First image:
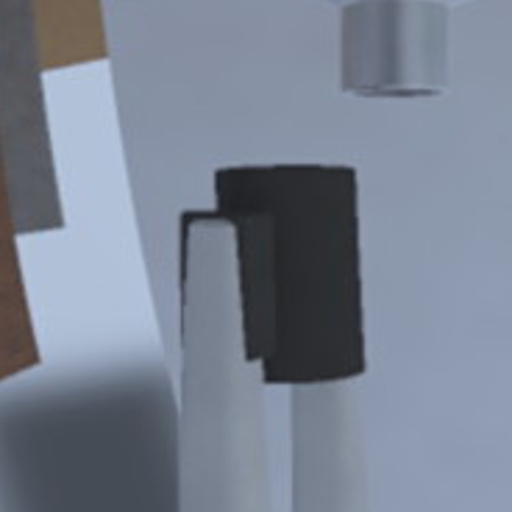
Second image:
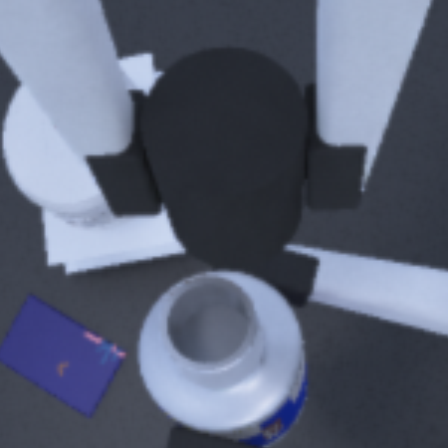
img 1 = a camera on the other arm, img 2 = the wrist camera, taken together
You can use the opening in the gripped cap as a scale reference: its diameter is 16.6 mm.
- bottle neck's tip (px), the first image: [396, 93]
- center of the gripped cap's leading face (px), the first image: [285, 170]
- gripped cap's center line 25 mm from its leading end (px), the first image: [292, 347]
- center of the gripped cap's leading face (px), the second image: [234, 205]
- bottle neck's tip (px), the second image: [207, 323]
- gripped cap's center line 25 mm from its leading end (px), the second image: [225, 131]
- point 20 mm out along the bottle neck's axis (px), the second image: [188, 281]
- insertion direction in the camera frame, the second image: [0.04, 0.33, 0.94]
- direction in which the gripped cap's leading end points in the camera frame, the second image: [-0.02, 0.30, 0.95]
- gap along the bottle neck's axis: 11 mm
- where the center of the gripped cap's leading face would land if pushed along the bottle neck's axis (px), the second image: [241, 232]
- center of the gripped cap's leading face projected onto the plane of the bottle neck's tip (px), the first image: [284, 94]
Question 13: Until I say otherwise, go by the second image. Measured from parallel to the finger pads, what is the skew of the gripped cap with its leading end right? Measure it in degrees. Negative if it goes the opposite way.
-1.5
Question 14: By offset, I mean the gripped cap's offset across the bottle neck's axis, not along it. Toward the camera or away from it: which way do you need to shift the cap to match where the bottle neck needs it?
Toward
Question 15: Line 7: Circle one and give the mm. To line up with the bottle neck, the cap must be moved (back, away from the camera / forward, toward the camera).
Forward, toward the camera, 12 mm
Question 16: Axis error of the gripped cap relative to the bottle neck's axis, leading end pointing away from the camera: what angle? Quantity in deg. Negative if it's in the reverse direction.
3.1
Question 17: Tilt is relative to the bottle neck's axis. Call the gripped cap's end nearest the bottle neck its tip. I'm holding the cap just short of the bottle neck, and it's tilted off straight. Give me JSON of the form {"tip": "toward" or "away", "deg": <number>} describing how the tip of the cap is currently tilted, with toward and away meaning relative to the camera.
{"tip": "away", "deg": 3.1}
